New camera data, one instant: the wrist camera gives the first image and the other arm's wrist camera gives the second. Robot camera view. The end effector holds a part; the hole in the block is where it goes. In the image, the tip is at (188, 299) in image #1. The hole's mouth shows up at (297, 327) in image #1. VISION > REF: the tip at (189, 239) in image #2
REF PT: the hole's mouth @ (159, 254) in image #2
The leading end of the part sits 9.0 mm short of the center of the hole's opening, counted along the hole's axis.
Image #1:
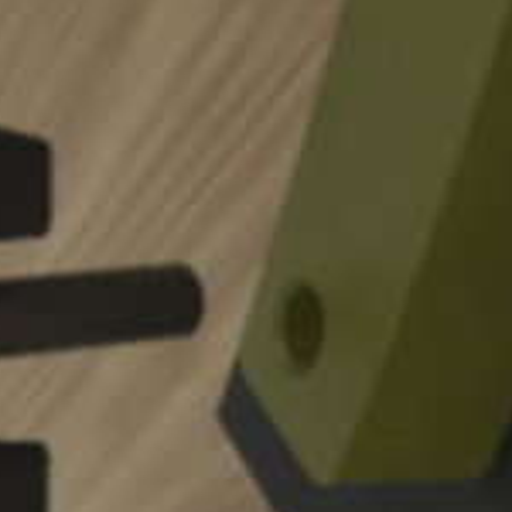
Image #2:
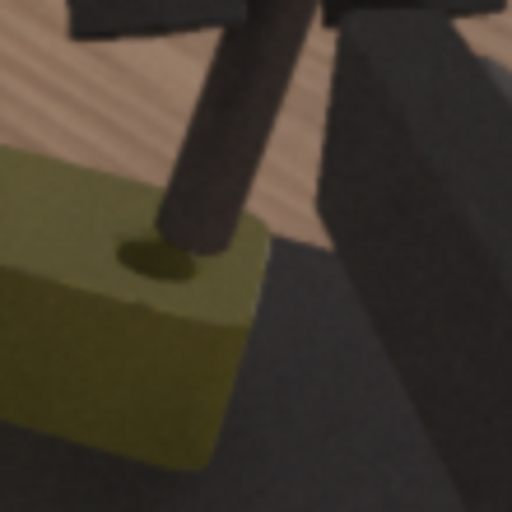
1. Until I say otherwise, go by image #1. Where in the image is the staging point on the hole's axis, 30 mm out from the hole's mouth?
(48, 319)

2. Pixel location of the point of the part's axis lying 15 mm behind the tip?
(73, 311)

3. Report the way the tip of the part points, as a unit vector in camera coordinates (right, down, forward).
[0.94, -0.10, 0.33]

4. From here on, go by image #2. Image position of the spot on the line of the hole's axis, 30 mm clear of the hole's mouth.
(220, 31)

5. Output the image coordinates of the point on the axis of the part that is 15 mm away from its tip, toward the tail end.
(232, 120)

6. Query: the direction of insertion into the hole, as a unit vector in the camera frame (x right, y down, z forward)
[-0.12, 0.85, 0.52]

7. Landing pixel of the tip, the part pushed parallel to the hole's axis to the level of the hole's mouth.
(171, 304)

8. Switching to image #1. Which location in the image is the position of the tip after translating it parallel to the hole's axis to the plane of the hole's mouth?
(255, 302)

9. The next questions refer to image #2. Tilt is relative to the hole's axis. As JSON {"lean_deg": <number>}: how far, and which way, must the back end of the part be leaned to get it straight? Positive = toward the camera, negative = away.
{"lean_deg": 7.5}

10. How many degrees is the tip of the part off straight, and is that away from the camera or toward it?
7.5°, toward the camera

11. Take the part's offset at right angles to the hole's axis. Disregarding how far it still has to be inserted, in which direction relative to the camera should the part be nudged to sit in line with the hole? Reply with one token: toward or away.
away

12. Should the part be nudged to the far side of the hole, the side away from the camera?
Yes

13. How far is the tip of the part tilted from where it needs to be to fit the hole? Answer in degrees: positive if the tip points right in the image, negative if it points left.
-3.7°

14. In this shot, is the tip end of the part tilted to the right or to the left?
It's tilted to the left.

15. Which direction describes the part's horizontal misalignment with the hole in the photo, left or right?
Right

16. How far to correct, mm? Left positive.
2.9 mm

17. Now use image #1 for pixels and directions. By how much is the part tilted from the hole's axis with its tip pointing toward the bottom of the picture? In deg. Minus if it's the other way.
-7.0

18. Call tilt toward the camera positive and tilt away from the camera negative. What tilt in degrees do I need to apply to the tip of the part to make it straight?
+4.6°

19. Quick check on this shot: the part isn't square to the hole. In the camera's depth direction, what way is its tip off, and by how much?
Away from the camera, 4.6°
